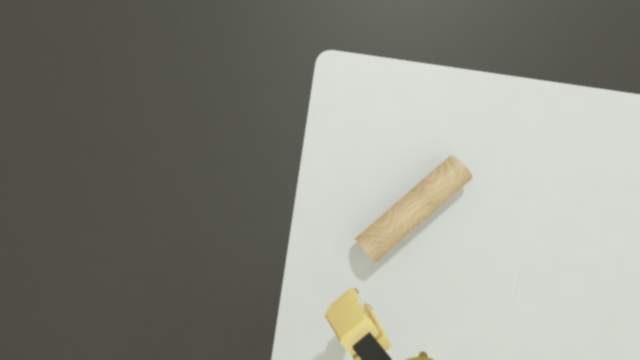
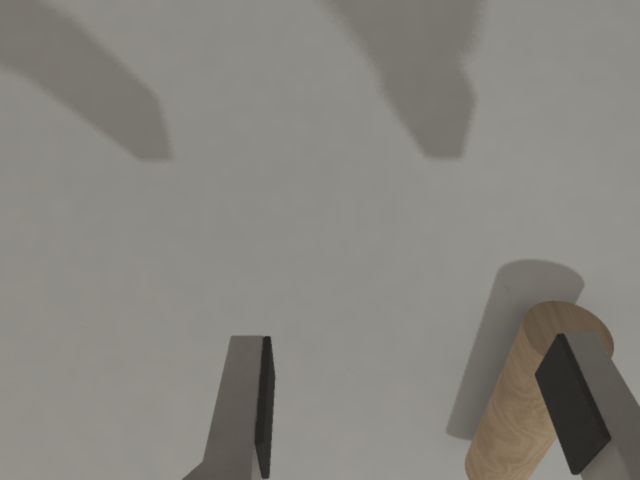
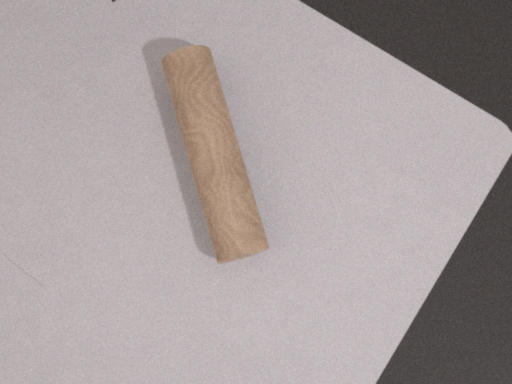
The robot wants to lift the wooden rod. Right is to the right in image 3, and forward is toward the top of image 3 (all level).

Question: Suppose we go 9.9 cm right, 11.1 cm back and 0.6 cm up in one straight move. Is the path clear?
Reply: Yes
